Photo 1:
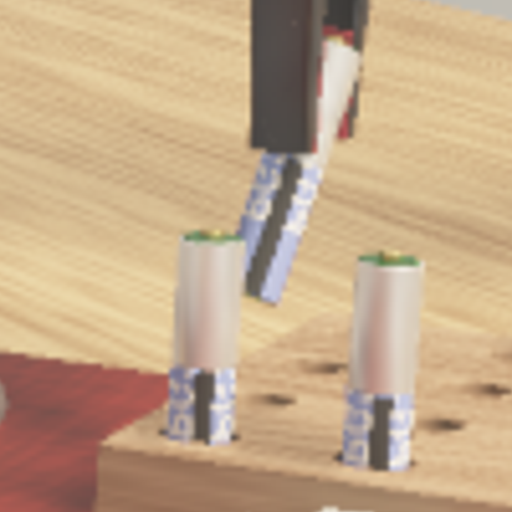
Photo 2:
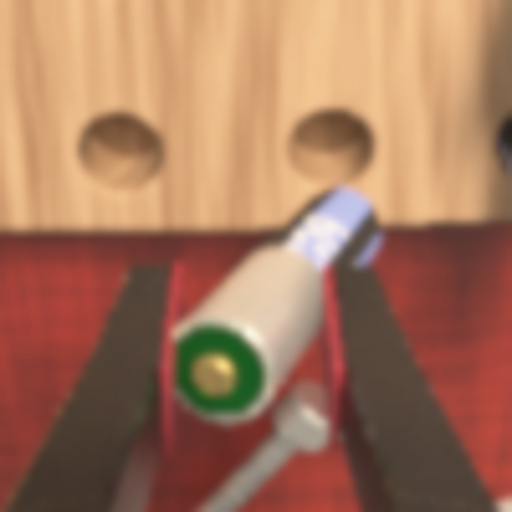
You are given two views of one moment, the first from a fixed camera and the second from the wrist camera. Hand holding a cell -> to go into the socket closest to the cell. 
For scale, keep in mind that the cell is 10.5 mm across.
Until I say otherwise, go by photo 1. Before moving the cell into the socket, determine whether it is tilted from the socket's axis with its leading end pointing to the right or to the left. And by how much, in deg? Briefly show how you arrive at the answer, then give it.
Leading end at (247, 296)
30 mm back along its center line: (305, 125)
If it were straight, that would be at (259, 117)
The difference has a component of 47.2 px to the right
At about 6.13 px/mm, that's 47.2 / 6.13 = 7.7 mm
Its tail end leans asin(7.7 / 30) = 15° that way, so its leading end points to the left
Answer: Left, 15°

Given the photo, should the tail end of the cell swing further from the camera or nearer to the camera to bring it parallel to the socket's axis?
Nearer

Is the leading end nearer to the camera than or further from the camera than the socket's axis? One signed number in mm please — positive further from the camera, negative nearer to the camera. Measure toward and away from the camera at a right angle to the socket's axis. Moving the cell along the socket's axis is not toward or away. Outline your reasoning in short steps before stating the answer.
Photo 1: leading end at (247, 296), socket at (257, 397)
Photo 2: leading end at (340, 227), socket at (331, 150)
Let g be the gap along the axis, d the offset away from photo 1's camera, and s the offset to the right in photo 1
s ≈ -2.8 mm
In photo 1 it looks 16.5 mm out along the axis: 0.97 g + 0.23 d = 16.5
In photo 2 it looks -0.4 mm across the axis (right is positive): -0.99 d - 0.17 s = -0.4
Solving: g = 16.8 mm, d = 0.9 mm
Answer: 0.9

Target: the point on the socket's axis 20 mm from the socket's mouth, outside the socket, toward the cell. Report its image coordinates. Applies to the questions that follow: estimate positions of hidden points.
(265, 279)

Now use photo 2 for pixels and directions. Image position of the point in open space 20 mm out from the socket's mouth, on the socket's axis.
(342, 218)

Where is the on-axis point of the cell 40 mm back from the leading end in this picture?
(231, 354)

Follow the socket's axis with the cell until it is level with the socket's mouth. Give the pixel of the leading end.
(331, 170)

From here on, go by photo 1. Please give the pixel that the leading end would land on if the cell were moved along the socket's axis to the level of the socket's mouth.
(240, 395)

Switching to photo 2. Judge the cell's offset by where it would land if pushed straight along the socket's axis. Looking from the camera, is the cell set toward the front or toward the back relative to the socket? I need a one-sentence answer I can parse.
It is set toward the back.

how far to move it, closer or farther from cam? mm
closer, 2.9 mm
